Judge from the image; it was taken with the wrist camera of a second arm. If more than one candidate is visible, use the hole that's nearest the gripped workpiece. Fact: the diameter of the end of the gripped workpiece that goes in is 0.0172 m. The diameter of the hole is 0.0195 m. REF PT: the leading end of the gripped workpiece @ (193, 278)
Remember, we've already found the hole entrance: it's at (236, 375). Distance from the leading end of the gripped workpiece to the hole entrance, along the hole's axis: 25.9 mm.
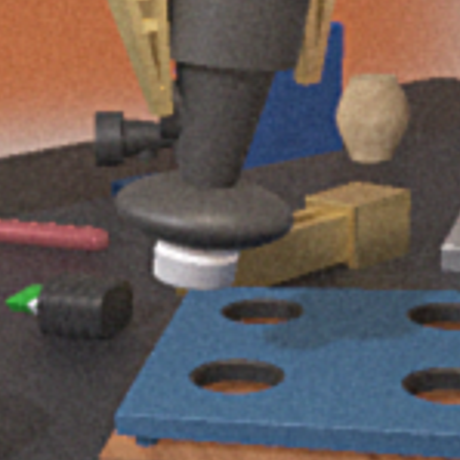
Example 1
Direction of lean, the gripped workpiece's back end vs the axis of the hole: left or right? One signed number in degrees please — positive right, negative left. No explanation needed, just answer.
10
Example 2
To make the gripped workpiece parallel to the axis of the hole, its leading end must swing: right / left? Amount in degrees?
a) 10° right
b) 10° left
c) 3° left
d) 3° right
a
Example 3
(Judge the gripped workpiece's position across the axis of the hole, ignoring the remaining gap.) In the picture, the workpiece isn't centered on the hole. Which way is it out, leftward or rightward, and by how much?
Leftward, 8.8 mm
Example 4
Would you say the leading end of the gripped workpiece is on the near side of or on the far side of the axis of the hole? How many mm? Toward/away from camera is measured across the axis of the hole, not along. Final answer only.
Near side, 7.2 mm
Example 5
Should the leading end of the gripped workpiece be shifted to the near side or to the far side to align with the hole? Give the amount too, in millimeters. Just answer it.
Far side, 7.2 mm
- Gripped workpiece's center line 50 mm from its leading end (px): (228, 43)
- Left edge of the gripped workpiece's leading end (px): (155, 273)
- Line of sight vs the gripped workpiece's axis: 74°
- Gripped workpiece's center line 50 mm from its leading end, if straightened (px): (185, 44)
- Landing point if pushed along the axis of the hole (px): (196, 388)
